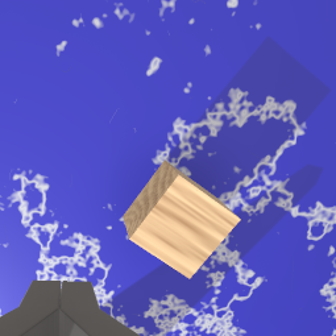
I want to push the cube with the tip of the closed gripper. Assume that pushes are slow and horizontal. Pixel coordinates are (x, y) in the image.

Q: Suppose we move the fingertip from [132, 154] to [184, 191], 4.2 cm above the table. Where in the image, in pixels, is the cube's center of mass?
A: [176, 217]

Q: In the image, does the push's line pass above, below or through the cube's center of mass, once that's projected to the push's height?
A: Above it

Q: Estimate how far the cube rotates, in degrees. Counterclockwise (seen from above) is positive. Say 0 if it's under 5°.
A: -29
